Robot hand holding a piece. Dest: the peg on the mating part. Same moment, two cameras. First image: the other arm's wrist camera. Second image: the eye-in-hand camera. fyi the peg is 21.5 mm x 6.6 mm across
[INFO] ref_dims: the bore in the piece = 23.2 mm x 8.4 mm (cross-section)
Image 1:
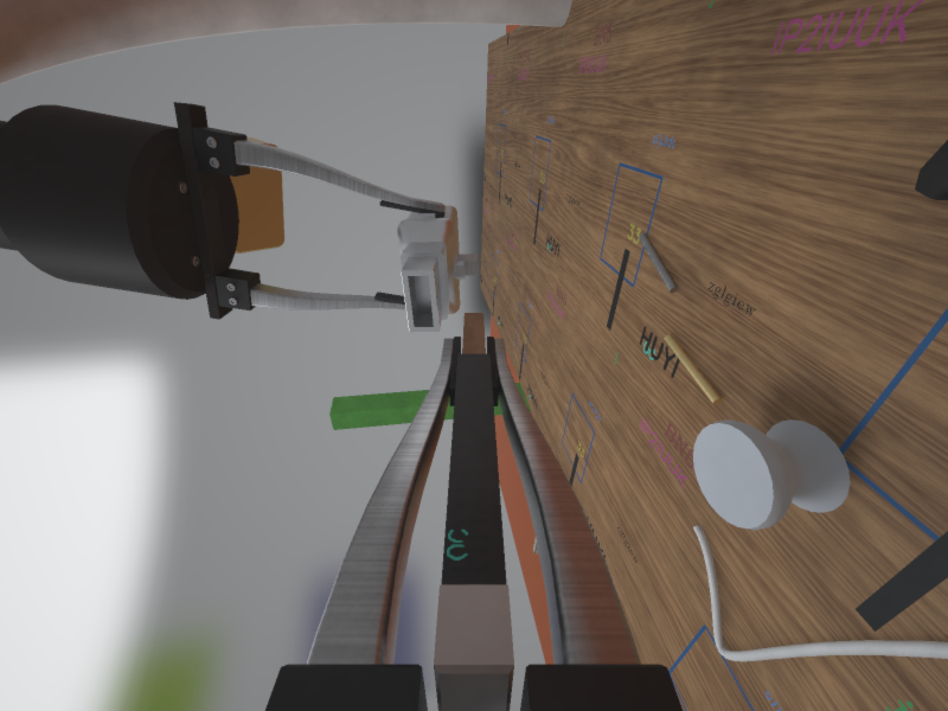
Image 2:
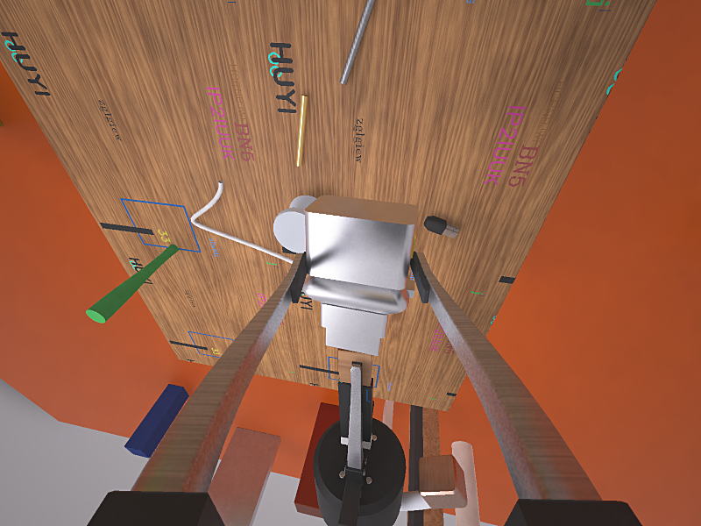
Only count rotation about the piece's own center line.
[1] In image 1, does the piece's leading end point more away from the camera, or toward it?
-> toward

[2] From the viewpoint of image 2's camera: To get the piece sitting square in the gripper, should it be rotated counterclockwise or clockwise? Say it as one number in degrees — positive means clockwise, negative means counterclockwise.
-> -12

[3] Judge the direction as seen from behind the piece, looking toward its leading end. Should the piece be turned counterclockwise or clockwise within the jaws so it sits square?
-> counterclockwise

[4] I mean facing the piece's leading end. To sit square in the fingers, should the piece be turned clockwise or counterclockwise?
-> clockwise
